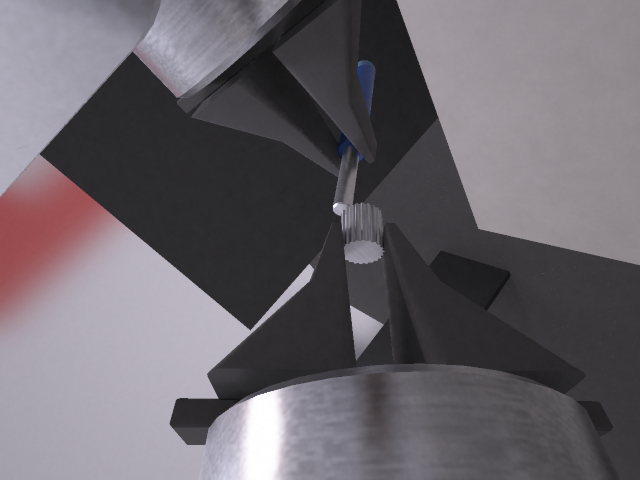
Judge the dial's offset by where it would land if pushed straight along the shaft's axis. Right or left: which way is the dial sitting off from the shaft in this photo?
right
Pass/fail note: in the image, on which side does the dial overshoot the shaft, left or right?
Right
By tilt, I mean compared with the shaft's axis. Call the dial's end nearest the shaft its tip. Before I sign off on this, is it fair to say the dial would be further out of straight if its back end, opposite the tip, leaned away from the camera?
Yes
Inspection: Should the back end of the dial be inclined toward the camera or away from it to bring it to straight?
The back end should be inclined 5° toward the camera.
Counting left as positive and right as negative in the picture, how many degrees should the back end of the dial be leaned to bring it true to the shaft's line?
6°
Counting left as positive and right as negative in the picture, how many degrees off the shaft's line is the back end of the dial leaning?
-6°
